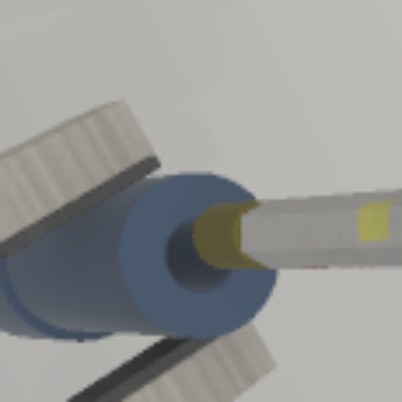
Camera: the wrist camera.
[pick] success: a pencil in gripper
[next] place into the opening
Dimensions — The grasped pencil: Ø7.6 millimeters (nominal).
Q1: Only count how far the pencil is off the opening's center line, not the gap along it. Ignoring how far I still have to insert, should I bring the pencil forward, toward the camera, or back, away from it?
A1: I should bring it back.
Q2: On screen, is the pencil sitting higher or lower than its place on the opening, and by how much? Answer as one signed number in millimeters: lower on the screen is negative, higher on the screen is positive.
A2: +2 mm
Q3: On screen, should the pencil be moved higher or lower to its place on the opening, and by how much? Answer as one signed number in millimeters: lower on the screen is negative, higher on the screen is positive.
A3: -2 mm
